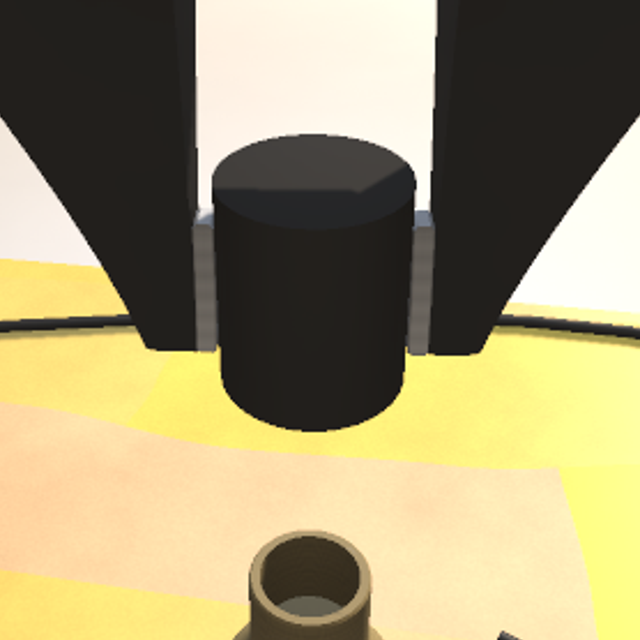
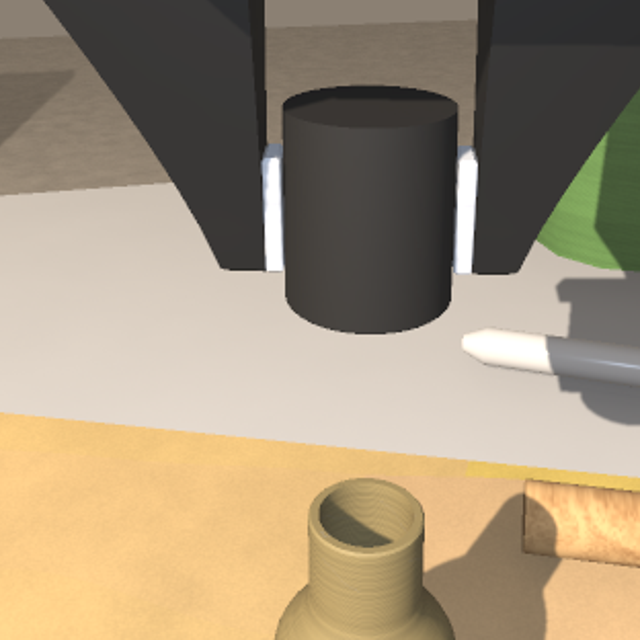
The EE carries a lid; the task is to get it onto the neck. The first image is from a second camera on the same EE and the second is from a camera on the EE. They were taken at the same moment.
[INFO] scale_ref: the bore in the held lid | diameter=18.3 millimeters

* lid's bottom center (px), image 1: (312, 371)
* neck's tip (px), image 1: (310, 575)
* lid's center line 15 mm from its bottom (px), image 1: (313, 267)
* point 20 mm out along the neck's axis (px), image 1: (311, 466)
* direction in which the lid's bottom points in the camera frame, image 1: [0.01, 0.87, 0.49]
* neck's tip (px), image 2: (366, 513)
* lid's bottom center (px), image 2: (368, 295)
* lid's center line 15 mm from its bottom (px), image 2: (369, 190)
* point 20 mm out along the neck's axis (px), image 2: (367, 393)
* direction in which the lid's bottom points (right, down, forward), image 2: [0.00, 0.96, 0.29]
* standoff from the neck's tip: 35.2 mm
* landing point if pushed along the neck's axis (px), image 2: (366, 514)
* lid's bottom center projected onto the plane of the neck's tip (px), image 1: (310, 573)
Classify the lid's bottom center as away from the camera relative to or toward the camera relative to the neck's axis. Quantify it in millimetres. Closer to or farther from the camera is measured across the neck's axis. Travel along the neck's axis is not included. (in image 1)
away, 0.3 mm
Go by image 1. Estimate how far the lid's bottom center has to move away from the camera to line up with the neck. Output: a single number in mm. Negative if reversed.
-0.3
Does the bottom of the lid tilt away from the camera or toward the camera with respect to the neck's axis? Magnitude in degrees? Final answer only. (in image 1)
0°
